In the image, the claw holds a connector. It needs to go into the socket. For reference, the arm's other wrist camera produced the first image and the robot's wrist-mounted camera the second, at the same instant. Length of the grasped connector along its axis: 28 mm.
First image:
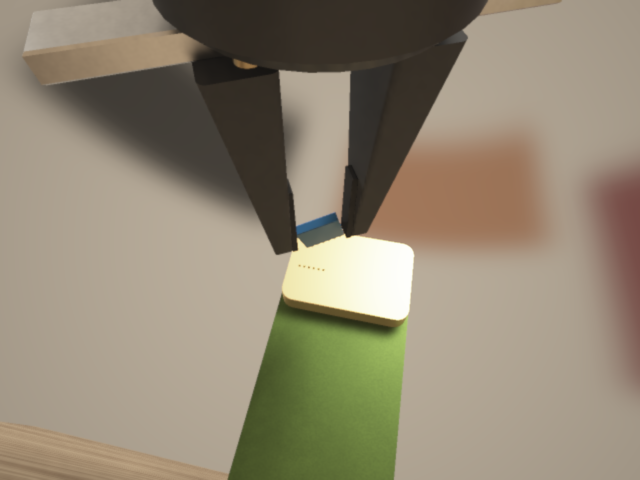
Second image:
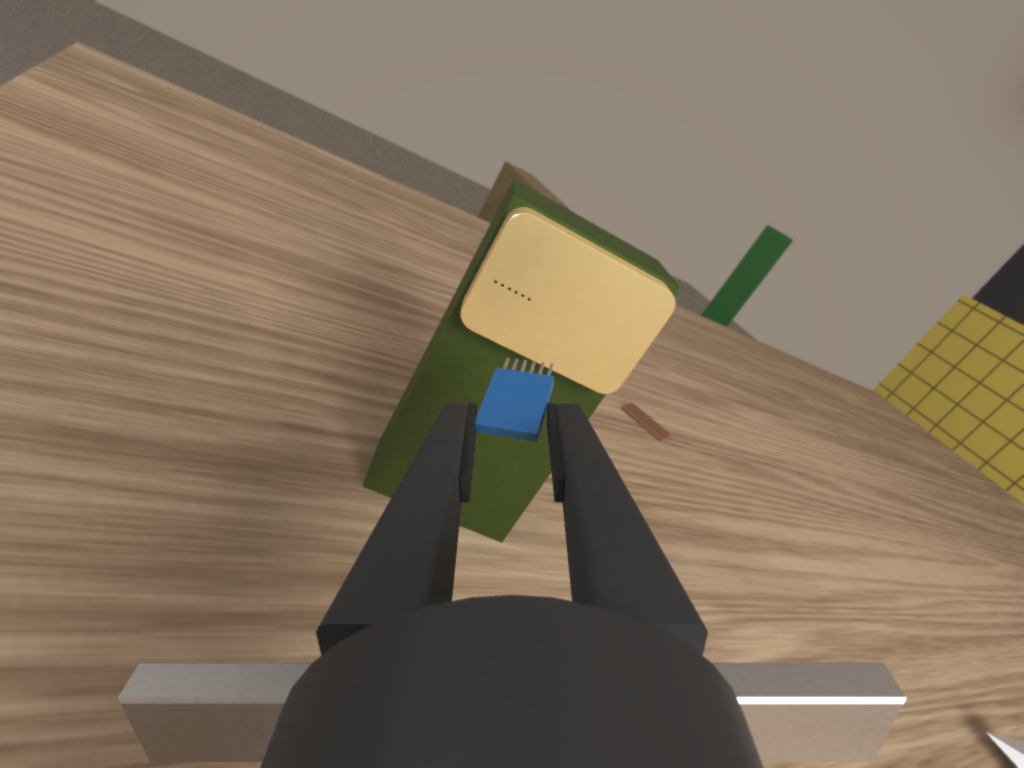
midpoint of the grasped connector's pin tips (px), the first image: [326, 241]
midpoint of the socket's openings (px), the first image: [311, 267]
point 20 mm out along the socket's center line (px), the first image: [310, 247]
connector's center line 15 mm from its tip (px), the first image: [321, 232]
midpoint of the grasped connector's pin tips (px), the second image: [529, 361]
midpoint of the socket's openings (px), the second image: [512, 290]
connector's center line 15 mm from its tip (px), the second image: [517, 398]
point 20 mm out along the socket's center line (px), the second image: [512, 312]
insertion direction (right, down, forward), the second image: [0.00, -0.47, 0.88]
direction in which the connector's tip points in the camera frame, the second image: [0.24, -0.68, 0.69]
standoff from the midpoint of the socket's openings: 36.0 mm
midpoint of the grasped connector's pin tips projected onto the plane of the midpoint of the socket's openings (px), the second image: [527, 315]
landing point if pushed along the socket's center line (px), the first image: [325, 279]
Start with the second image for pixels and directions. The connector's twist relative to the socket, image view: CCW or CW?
CCW
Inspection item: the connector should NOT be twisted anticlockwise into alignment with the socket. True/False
True
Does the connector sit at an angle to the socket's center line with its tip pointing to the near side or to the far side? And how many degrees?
16° to the near side
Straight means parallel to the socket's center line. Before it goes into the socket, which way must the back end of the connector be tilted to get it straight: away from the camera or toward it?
The back end must be tilted 16° toward the camera.
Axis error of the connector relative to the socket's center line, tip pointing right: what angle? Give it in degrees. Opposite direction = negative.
15
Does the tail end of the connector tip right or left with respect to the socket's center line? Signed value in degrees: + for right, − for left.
-15
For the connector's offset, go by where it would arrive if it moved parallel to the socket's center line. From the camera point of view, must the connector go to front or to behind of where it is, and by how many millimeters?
To front, 8.9 mm
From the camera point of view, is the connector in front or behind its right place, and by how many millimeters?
Behind, 8.9 mm
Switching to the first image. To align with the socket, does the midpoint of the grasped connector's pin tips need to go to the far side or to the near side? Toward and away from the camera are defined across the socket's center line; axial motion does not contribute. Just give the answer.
far side
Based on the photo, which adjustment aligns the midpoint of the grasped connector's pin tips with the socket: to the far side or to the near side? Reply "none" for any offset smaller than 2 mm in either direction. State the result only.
far side
